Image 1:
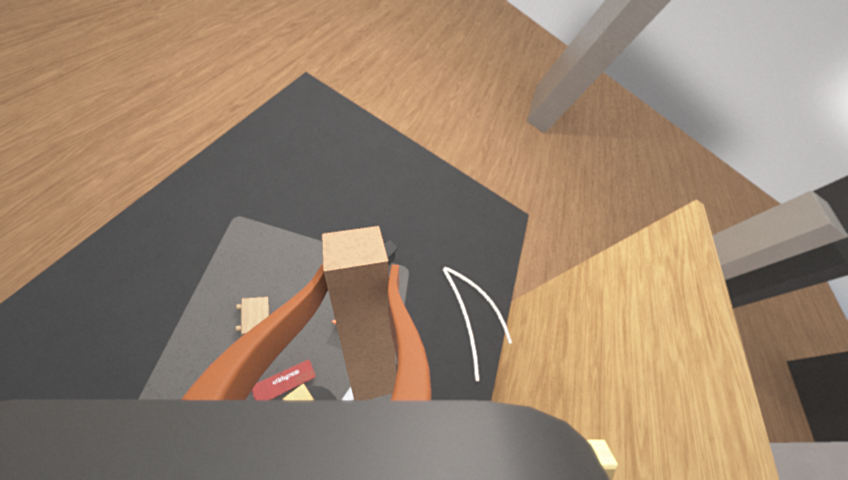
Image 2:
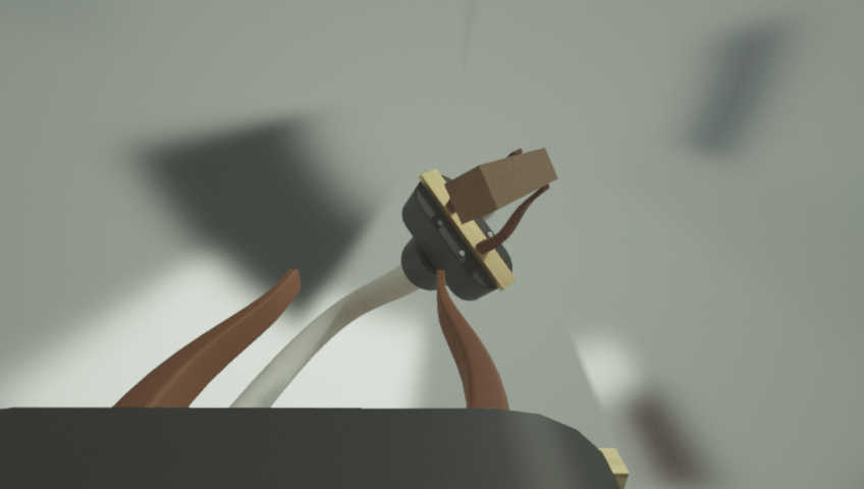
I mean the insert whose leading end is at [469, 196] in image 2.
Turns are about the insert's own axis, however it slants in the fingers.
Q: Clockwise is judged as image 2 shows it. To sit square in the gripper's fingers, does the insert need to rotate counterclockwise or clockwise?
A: Counterclockwise
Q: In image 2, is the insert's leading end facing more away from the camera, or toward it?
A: Toward
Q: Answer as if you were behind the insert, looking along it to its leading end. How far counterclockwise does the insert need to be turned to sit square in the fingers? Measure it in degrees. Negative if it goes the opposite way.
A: -14
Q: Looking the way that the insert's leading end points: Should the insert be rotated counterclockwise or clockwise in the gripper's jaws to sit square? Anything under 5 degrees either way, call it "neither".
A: Clockwise
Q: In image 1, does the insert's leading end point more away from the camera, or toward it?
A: Away
